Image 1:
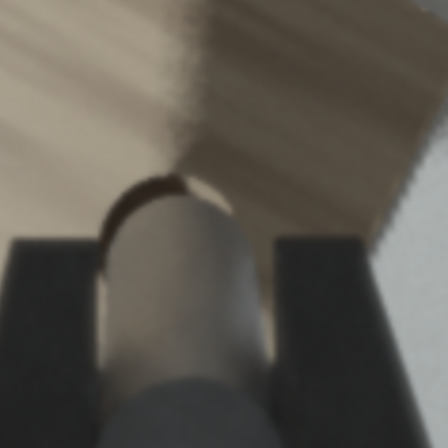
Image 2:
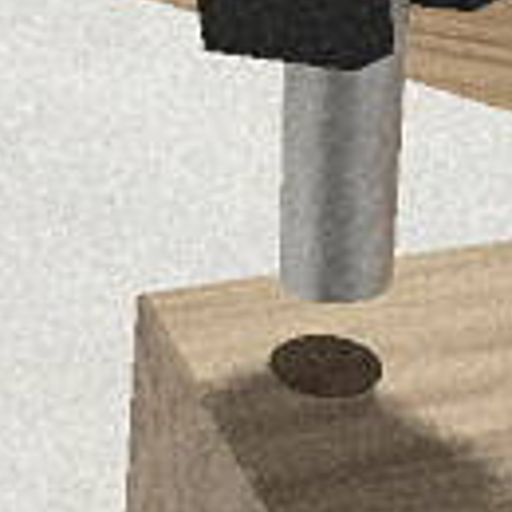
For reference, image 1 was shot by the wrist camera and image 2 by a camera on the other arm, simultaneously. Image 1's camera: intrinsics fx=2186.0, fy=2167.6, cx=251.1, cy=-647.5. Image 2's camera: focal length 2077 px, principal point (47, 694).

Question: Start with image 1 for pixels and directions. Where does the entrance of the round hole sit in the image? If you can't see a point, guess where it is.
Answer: (169, 249)
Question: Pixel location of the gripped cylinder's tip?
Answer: (180, 271)
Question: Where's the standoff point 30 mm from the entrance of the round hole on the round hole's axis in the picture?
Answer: (174, 337)
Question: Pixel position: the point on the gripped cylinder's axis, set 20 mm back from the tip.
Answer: (184, 364)
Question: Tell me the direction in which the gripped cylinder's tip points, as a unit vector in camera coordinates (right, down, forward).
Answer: [-0.04, 0.13, 0.99]
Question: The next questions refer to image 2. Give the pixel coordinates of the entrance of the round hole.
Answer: (325, 365)
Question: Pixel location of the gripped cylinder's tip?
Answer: (335, 276)
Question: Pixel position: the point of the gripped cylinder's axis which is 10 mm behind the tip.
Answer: (339, 176)
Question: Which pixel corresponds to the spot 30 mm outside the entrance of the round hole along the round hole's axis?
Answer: (362, 76)
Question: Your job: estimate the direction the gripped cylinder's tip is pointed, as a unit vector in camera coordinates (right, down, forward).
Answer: [0.05, 0.78, 0.63]
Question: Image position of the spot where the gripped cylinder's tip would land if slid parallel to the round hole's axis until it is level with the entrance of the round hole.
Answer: (323, 370)
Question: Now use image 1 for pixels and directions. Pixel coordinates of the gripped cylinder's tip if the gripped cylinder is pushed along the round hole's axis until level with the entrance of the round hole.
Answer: (178, 245)
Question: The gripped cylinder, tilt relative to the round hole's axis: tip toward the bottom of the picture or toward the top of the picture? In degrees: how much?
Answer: 5° up
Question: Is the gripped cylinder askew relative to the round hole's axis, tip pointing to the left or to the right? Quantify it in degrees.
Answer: 0°
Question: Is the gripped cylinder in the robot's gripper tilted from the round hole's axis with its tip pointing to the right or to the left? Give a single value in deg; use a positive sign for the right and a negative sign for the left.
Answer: 0
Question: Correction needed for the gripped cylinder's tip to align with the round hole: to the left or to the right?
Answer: Left
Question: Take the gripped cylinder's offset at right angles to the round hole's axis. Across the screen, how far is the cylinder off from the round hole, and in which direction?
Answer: 0.7 mm to the right
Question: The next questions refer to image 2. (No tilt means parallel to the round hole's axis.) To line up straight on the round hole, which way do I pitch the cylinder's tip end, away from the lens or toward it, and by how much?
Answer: Away from the lens, 3°
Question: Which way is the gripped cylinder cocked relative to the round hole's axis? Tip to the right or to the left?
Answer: Right
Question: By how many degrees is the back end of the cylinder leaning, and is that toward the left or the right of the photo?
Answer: 4°, toward the left.
